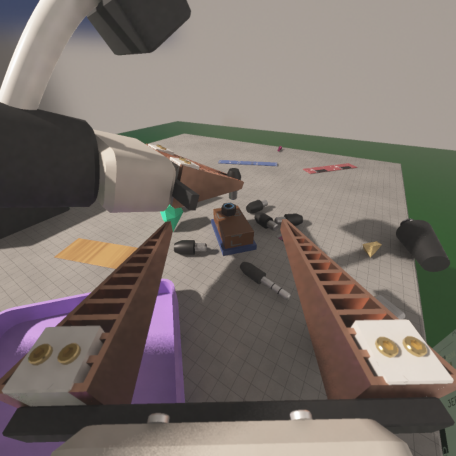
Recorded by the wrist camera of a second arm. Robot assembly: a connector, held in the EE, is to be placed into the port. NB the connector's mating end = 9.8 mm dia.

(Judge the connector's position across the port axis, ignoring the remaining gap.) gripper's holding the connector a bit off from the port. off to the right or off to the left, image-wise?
to the right
